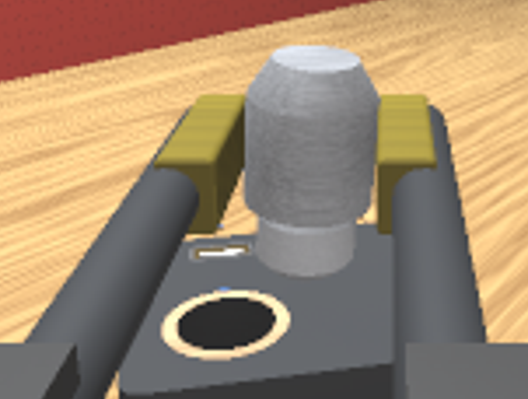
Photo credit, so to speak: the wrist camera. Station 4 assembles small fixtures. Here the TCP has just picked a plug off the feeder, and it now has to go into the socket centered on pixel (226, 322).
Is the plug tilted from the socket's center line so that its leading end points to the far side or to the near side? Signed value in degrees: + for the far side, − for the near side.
2.9
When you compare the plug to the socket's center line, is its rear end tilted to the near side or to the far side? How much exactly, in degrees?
2.9° to the near side
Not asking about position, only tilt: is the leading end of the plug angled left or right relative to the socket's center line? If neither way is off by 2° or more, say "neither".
Left
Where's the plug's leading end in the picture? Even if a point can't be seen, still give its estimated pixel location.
[304, 263]
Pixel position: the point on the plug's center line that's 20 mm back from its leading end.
[309, 167]
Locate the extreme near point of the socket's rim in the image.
[225, 350]
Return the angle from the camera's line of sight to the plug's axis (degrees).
59.6
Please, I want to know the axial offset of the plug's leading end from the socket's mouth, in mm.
10.8
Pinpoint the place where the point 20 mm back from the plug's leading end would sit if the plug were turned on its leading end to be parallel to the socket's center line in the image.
[301, 165]
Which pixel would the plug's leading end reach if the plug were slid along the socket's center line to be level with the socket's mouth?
[305, 312]
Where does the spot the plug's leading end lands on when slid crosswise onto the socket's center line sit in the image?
[223, 272]
